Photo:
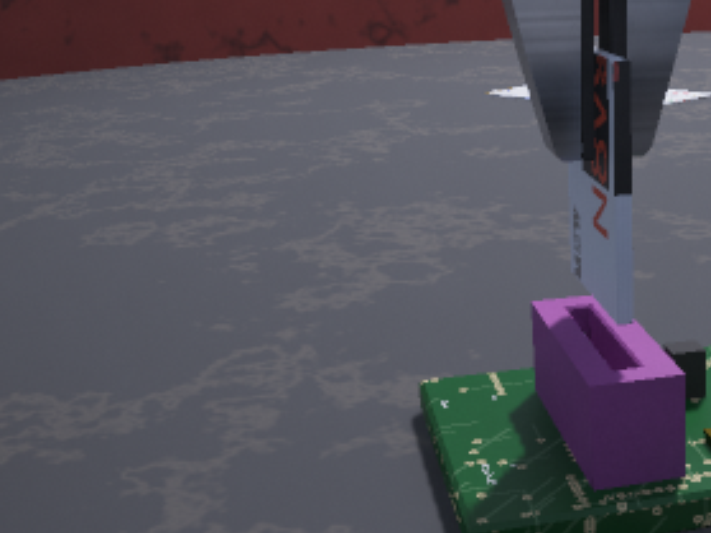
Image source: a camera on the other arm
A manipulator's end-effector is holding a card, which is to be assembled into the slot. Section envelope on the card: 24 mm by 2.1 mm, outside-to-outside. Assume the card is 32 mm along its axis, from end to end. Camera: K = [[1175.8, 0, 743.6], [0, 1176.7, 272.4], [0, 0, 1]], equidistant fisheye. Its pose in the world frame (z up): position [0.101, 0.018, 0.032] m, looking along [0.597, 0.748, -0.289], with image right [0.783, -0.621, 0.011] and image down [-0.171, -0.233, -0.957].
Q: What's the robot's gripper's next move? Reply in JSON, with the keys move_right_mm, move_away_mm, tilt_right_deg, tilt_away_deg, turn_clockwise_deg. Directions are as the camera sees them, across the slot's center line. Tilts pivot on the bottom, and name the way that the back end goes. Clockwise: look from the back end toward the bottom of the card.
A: {"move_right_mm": 0.0, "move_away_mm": 0.1, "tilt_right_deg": 0, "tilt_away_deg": 0, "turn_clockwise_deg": 0}
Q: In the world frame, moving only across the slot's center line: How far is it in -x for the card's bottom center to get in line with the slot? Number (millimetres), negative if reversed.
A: 0
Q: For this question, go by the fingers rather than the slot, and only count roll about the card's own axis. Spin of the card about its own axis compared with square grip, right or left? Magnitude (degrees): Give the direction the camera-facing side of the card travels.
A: 0.0°
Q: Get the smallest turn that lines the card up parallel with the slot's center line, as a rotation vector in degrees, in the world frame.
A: [0, 0, 0]
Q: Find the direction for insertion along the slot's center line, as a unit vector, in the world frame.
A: [0.00, 0.00, -1.00]
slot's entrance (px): (601, 334)
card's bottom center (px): (600, 296)
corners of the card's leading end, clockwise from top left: (571, 272), (585, 270), (633, 324), (617, 326)
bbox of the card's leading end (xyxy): [571, 270, 633, 326]
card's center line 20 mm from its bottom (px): (597, 145)
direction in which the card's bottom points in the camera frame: [-0.01, 0.96, 0.29]
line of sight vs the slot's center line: 70.2°
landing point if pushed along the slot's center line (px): (601, 334)
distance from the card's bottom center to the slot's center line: 0 mm
